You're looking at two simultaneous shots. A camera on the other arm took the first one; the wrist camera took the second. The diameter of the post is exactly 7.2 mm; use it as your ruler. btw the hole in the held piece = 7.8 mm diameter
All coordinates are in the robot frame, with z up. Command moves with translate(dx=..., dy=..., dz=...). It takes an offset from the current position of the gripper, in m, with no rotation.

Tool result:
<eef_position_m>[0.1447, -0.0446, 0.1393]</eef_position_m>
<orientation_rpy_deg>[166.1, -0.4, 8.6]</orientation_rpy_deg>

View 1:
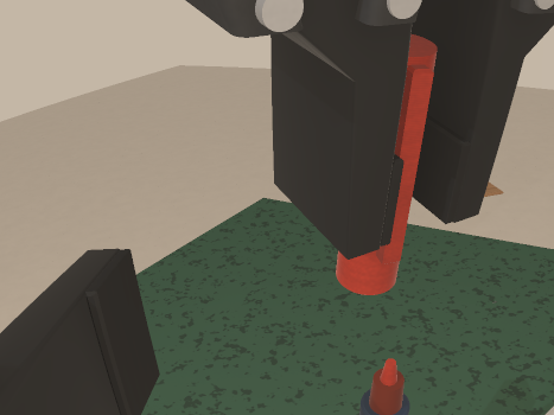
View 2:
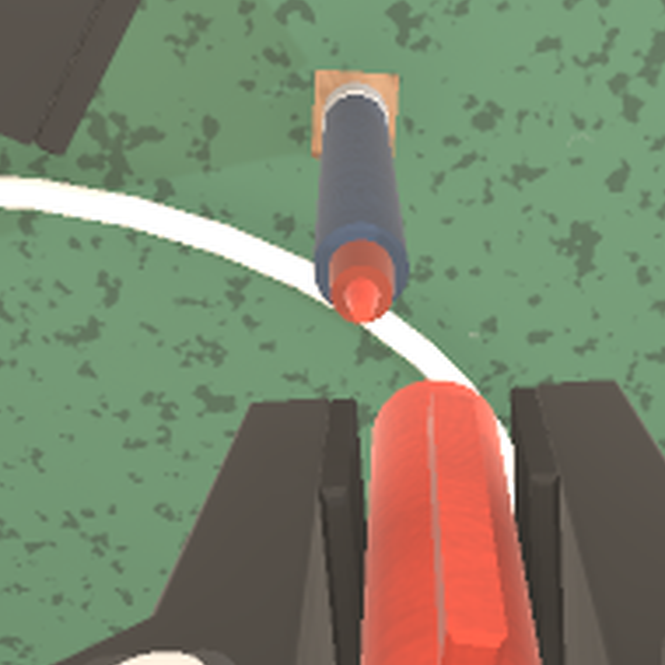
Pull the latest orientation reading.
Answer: [166.1, -0.4, 8.6]

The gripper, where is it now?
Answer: [0.1447, -0.0446, 0.1393]
